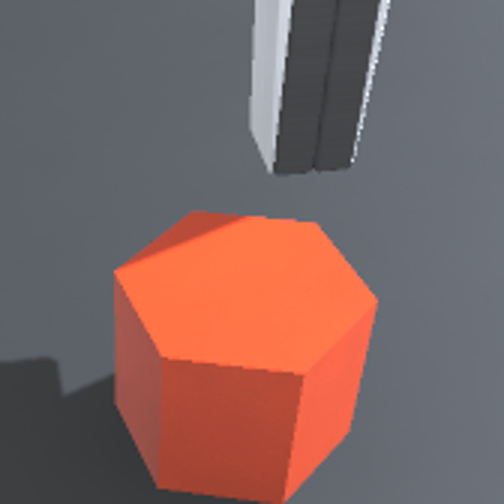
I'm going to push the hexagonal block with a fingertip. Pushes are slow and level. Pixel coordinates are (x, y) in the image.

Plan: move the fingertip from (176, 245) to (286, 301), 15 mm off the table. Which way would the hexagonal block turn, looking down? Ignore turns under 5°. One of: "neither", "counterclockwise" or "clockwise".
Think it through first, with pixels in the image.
In the image, it goes mostly right.
The center of mass is at (237, 355). Projected to the push's height, it's at (236, 361).
The push's line passes above the center of mass.
Pushing right, above the center of mass, turns it clockwise.
Answer: clockwise
